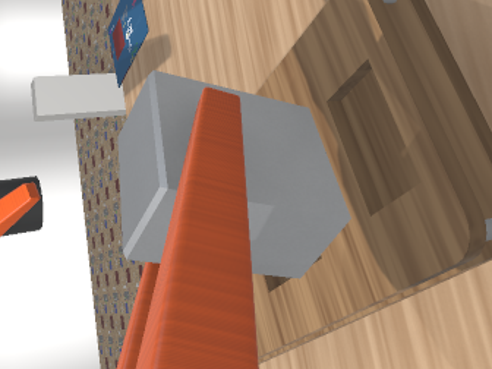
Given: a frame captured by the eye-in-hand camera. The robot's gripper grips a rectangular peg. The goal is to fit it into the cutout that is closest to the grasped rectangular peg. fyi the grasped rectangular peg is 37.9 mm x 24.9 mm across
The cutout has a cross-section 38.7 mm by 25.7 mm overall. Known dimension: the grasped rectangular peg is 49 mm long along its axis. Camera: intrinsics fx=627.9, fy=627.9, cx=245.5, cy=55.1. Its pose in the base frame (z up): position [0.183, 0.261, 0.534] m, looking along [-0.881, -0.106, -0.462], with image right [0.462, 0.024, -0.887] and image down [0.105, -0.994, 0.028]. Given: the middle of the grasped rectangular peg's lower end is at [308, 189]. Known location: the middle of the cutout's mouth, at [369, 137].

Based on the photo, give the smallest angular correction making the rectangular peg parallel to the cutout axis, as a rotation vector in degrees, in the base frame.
[15, 4, 0]

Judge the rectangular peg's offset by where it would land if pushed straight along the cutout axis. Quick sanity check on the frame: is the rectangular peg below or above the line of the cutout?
Below

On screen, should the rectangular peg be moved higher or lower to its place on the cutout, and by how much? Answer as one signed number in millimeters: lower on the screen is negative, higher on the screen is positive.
+12.0 mm

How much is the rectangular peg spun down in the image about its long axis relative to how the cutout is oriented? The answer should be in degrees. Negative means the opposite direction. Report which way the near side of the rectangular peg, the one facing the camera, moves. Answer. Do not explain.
-17

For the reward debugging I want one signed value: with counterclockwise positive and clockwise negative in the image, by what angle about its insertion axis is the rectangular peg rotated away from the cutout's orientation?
17°

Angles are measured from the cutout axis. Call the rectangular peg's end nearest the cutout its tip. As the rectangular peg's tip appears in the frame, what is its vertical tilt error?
Tip tilted down

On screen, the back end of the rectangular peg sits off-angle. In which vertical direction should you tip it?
Down

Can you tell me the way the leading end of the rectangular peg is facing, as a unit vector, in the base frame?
[0.07, -0.26, -0.96]

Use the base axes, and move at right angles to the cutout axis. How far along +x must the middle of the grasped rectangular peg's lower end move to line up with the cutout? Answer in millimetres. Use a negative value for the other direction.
-5.7

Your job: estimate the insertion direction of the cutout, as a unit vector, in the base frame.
[0.00, 0.00, -1.00]

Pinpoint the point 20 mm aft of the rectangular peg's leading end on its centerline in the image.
[242, 178]

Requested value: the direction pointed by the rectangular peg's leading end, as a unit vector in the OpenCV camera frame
[0.88, 0.24, 0.41]

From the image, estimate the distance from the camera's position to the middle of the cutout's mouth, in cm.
18.9 cm

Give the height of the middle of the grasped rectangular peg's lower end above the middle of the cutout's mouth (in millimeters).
24.3

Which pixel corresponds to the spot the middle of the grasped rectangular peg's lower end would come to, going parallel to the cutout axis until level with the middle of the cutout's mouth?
[380, 179]

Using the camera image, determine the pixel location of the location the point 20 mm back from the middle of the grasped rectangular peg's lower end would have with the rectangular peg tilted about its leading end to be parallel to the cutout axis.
[242, 199]
